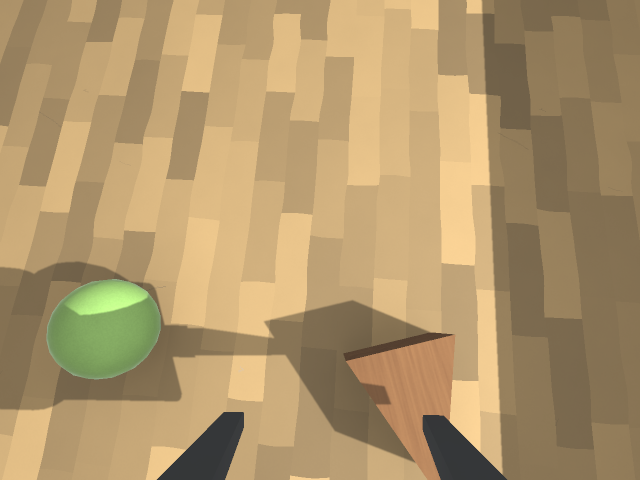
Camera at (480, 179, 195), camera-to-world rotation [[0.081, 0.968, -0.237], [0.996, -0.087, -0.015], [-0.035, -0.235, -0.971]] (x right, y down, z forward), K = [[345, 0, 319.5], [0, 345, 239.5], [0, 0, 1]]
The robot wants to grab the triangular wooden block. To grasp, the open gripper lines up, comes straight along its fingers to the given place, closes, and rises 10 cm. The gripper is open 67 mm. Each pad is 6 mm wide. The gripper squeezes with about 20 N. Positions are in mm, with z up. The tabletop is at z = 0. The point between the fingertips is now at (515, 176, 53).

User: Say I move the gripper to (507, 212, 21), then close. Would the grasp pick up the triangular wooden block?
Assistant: Yes

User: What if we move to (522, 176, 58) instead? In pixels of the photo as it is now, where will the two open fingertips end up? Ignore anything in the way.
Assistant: (240, 443) and (428, 447)

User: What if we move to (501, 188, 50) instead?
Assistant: (273, 374) and (444, 376)

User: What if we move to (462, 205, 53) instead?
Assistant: (308, 272) and (472, 273)
